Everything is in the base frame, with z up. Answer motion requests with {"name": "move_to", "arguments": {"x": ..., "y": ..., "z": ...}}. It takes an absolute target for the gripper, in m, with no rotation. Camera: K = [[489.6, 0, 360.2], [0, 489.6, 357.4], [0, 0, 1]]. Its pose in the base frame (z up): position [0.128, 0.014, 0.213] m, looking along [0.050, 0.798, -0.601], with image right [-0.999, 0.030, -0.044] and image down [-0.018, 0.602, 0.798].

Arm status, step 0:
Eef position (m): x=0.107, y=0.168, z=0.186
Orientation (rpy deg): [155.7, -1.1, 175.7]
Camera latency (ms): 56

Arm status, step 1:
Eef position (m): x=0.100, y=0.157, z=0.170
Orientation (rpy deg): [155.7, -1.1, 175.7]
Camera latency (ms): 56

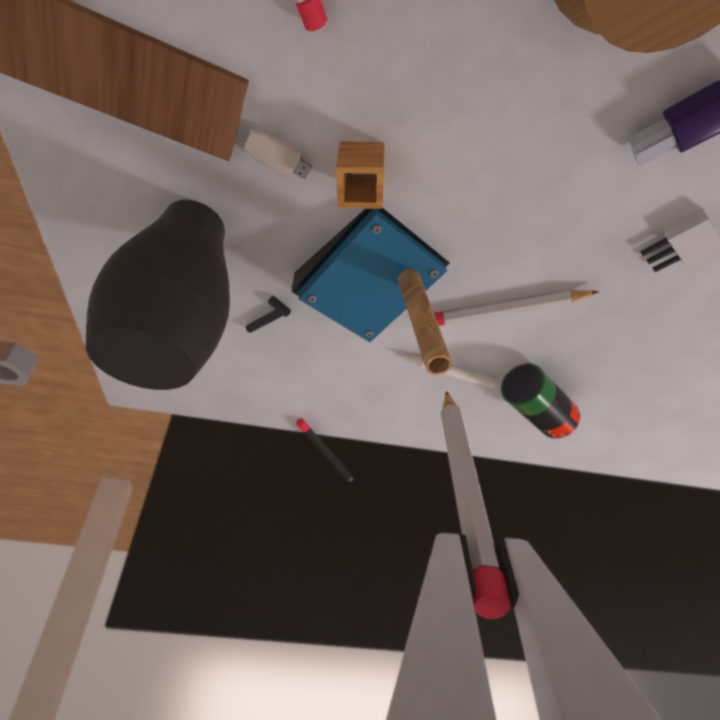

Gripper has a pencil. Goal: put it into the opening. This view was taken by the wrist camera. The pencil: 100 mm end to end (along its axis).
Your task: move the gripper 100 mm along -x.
{"name": "move_to", "arguments": {"x": 0.000, "y": 0.157, "z": 0.170}}
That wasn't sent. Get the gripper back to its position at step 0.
{"name": "move_to", "arguments": {"x": 0.107, "y": 0.168, "z": 0.186}}
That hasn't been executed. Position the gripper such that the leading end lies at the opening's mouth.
{"name": "move_to", "arguments": {"x": 0.102, "y": 0.159, "z": 0.154}}
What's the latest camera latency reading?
56 ms
